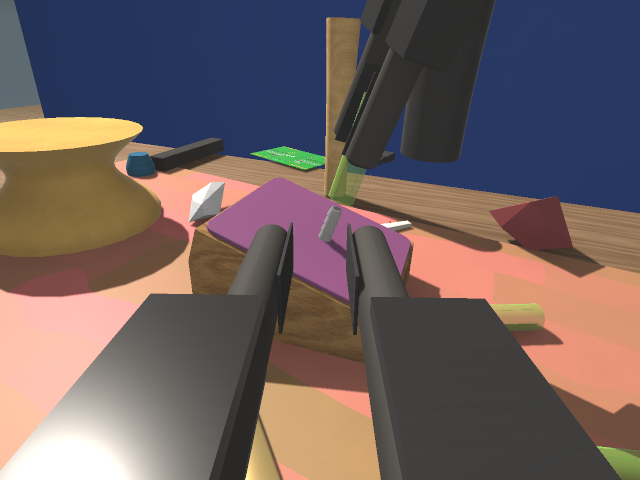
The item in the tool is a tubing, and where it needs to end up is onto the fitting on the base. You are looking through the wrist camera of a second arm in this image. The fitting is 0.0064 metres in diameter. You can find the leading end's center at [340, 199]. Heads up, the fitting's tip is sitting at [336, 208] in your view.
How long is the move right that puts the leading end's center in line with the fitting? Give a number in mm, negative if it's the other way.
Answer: -0.2

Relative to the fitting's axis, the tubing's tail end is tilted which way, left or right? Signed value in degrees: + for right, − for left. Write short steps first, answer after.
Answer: Leading end at [340, 199]
10 mm back along its center line: [347, 179]
If it were straight, that would be at [348, 180]
The difference has a component of 0.9 px left
At about 2.21 px/mm, that's 0.9 / 2.21 = 0.4 mm
Its tail end leans asin(0.4 / 10) = 2° that way, so its leading end points right
Answer: -2

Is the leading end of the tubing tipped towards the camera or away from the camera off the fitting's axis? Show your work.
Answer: Leading end at [340, 199]
10 mm back along its center line: [347, 179]
If it were straight, that would be at [348, 180]
The difference has a component of 0.7 px away from the camera
At about 0.8 px/mm, that's 0.7 / 0.8 = 0.9 mm
Its tail end leans asin(0.9 / 10) = 5° that way, so its leading end points towards the camera
Answer: towards

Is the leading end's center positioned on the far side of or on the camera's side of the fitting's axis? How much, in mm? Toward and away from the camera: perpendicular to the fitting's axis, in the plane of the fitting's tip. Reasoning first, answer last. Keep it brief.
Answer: Leading end at [340, 199], fitting at [336, 208]
Gap along the axis ≈ 1.8 mm
Pushed straight on, it lands at [339, 202]
Its miss has a component of 6.5 px away from the camera
Scale that way ≈ 0.92 px/mm
Offset = 6.5 / 0.92 = 7.1 mm
Answer: far side, 7.1 mm
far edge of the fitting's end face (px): [337, 206]
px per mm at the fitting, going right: 2.2
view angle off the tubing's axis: 71°
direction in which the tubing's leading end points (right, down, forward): [-0.30, 0.85, 0.43]
